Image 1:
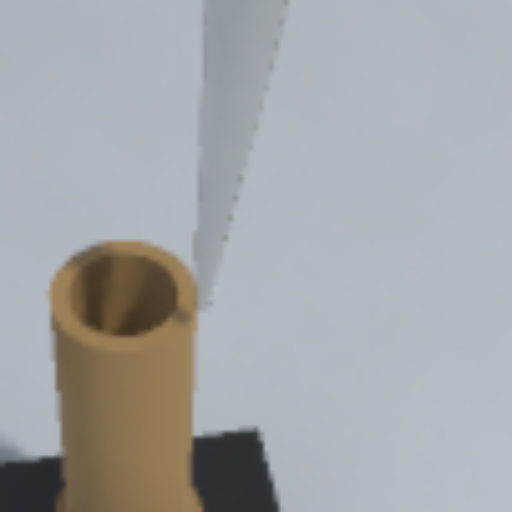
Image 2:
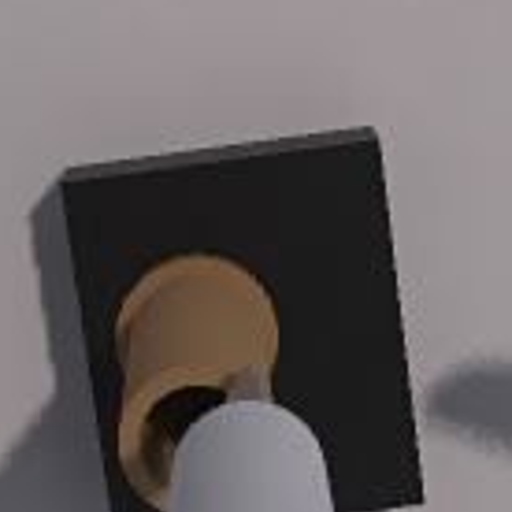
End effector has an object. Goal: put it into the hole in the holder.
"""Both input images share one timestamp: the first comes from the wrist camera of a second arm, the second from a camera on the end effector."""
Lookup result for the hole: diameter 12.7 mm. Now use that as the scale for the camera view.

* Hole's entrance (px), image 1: [123, 294]
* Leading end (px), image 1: [201, 306]
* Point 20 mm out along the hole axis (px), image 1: [120, 167]
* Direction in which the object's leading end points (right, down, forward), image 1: [-0.08, 0.58, 0.81]
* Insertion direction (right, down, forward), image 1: [-0.01, 0.56, 0.83]
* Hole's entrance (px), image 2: [197, 442]
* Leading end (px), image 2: [247, 372]
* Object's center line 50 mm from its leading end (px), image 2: [249, 481]
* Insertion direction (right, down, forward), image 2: [-0.03, -0.18, 0.98]
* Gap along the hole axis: 3.6 mm
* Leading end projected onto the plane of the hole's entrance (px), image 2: [246, 364]
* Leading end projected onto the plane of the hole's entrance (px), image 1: [200, 326]

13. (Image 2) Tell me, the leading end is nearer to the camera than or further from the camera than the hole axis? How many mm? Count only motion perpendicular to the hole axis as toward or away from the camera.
Nearer, 8.3 mm

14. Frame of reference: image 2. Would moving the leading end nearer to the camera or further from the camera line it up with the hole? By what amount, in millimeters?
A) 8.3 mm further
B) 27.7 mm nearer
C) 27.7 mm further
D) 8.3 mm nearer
A

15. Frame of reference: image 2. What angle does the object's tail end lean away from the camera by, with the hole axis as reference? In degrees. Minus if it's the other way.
-4.1

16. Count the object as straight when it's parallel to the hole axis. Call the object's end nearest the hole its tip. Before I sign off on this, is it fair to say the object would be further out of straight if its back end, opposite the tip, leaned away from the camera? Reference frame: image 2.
No

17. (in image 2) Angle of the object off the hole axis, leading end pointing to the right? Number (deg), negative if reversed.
1.0

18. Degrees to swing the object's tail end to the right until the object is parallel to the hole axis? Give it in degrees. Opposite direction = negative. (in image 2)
1.0

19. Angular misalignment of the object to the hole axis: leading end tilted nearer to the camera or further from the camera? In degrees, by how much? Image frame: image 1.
Nearer, 1.4°

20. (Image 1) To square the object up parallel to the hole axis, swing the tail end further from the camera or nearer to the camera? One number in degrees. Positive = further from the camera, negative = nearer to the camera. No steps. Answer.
-1.4
